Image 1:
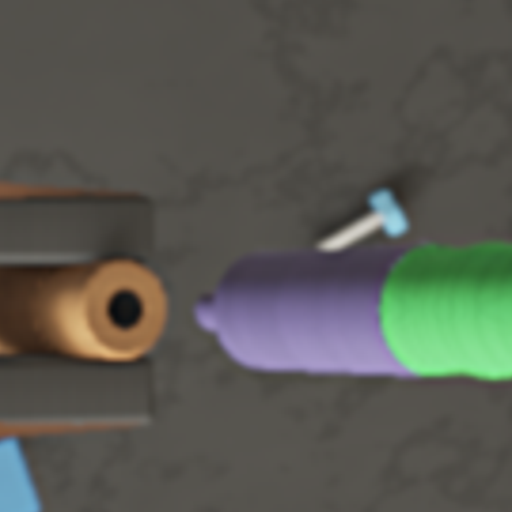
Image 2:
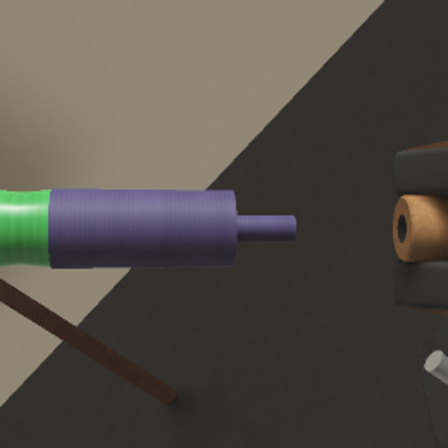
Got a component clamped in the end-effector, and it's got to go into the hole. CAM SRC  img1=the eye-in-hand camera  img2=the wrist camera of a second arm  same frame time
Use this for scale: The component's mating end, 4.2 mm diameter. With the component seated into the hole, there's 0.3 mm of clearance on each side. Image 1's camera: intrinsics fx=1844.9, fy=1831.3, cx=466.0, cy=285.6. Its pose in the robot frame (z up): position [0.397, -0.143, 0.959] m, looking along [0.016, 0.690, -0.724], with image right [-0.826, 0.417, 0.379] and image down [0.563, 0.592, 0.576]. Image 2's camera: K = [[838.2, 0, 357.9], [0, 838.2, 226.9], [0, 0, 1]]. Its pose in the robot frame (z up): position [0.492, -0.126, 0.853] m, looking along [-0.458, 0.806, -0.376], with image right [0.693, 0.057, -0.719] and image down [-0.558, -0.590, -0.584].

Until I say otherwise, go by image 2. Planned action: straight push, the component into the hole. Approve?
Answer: Yes. It's lined up and straight, so push it straight in.

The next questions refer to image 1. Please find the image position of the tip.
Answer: [212, 309]

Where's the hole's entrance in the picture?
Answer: [125, 309]

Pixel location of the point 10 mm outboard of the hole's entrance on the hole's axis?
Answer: [172, 309]

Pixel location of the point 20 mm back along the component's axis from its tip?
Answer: [324, 309]

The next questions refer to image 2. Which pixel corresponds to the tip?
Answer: [294, 228]

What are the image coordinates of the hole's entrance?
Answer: [401, 228]

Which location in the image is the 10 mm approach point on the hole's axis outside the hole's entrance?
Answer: [343, 228]

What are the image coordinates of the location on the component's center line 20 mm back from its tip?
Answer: [166, 228]

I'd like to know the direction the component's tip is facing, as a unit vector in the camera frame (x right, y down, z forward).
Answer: [0.97, 0.00, 0.26]

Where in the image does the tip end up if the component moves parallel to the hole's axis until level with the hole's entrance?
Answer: [401, 228]

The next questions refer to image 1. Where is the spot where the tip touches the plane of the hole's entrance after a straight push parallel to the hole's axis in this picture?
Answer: [125, 309]

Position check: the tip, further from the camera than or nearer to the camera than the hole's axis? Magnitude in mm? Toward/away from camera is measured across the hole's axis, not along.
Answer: 0.0 mm

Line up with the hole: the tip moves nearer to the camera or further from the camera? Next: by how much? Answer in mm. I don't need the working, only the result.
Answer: 0.0 mm
